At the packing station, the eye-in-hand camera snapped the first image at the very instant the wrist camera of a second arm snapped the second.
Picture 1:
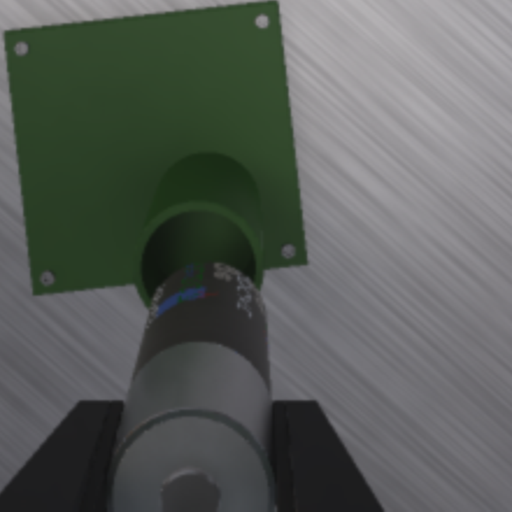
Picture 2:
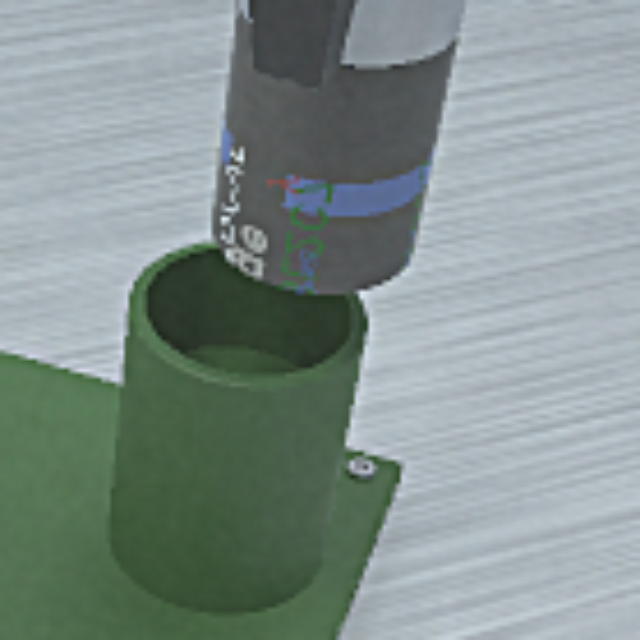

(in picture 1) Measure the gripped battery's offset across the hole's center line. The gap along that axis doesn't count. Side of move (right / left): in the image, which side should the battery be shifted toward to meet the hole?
Left
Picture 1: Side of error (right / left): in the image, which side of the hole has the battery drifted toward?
Right
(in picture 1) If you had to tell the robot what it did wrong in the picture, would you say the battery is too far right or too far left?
I'd say it's too far right.
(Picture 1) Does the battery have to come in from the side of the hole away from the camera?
Yes
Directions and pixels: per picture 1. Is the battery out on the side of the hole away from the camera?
Yes
